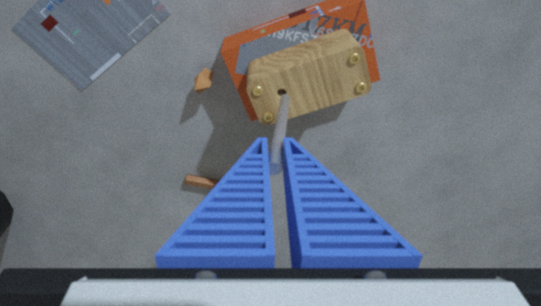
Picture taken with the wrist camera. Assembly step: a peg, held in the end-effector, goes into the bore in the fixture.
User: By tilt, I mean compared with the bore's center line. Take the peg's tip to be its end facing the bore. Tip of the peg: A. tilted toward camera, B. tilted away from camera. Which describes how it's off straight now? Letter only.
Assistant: B
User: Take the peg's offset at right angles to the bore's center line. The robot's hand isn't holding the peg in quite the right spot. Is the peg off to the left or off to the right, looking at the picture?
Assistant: It's off to the right.
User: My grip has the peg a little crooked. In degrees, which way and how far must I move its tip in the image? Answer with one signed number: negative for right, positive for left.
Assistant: 6°
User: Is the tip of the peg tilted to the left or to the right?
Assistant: The tip is tilted to the right.
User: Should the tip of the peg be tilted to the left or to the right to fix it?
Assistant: The tip should be tilted to the left.
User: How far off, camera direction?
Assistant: 1.6 mm too close to the camera.
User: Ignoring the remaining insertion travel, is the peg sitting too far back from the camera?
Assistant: No.
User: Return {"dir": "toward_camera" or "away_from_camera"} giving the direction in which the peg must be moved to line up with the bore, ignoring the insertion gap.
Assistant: {"dir": "away_from_camera"}
